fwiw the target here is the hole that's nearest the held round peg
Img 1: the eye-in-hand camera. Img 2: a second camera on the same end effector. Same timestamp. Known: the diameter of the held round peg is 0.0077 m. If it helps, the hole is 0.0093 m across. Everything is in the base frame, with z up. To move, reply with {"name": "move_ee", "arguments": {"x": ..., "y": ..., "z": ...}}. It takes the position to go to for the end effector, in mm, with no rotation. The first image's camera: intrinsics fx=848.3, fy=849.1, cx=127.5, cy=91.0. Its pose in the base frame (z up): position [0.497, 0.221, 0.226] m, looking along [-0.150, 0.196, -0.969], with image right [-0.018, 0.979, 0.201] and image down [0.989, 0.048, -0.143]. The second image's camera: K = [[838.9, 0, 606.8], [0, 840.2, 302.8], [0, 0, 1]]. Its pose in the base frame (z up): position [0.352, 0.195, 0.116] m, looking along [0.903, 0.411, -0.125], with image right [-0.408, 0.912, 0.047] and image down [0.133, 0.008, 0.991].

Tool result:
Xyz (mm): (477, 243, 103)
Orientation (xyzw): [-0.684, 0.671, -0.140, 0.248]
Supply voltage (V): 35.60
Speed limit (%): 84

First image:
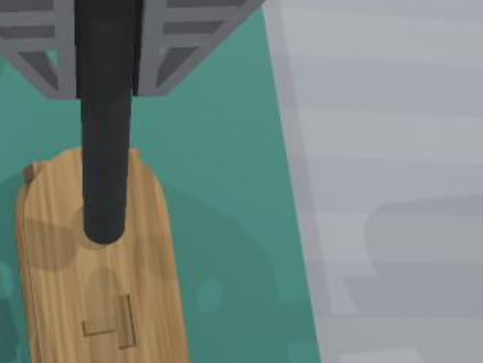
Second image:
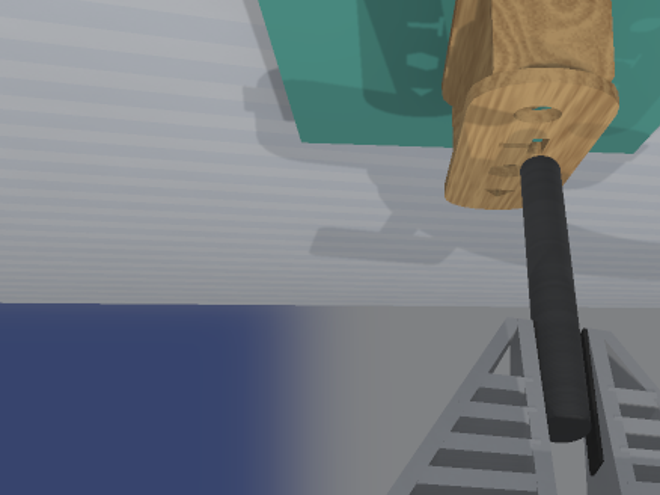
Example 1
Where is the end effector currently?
(477, 243, 103)
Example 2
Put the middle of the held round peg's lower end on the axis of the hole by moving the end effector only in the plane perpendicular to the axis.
{"name": "move_ee", "arguments": {"x": 477, "y": 243, "z": 103}}
